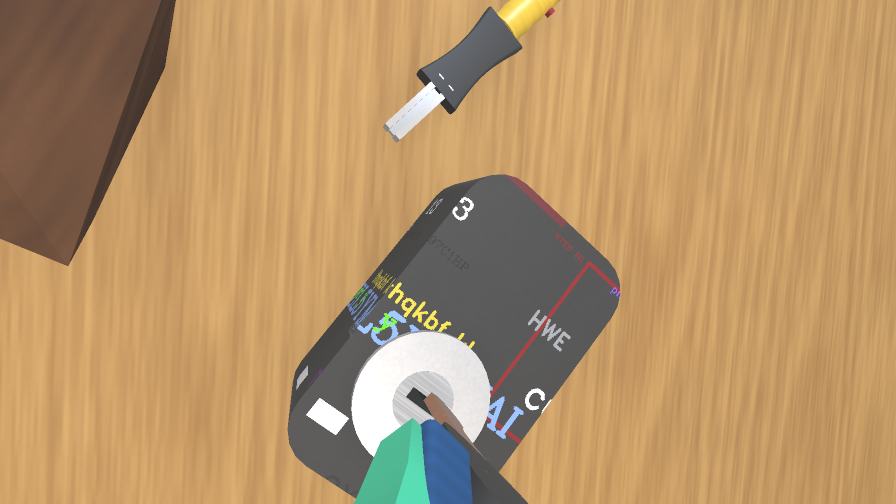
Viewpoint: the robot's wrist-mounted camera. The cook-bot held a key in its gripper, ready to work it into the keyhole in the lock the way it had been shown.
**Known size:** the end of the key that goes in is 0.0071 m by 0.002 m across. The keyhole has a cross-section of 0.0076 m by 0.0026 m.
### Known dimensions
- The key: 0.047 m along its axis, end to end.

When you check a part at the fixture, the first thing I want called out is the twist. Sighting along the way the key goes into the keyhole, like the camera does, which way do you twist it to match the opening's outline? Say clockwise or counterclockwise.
counterclockwise
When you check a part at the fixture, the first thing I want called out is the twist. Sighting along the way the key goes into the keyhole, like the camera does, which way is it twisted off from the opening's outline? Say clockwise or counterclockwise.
clockwise
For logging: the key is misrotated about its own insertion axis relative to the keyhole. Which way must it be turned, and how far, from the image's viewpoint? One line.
counterclockwise 7.4 degrees
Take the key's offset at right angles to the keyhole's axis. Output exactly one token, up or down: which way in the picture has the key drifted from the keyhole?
up
